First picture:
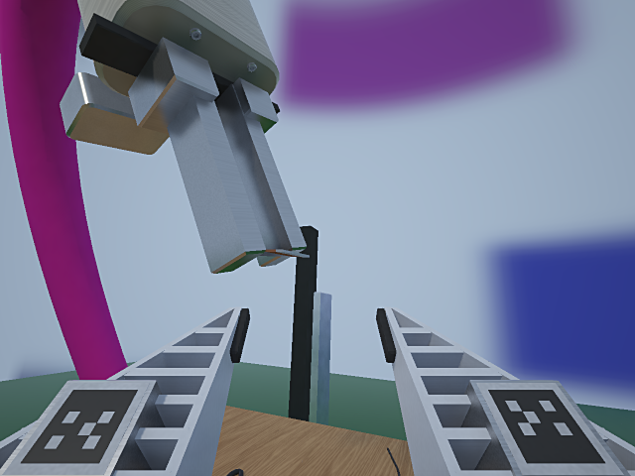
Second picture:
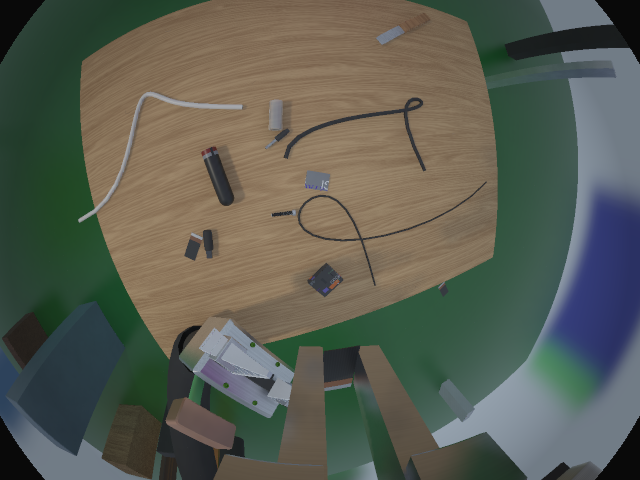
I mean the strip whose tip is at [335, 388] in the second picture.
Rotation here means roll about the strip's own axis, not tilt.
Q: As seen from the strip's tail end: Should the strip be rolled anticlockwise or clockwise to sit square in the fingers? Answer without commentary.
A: clockwise
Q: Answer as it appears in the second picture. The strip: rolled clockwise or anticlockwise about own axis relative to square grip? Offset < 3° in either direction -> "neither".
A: anticlockwise
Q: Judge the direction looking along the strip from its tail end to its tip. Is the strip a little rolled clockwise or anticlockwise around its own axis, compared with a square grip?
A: anticlockwise
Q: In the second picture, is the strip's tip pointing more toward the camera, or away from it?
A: away
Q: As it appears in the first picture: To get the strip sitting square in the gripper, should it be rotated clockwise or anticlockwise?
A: anticlockwise
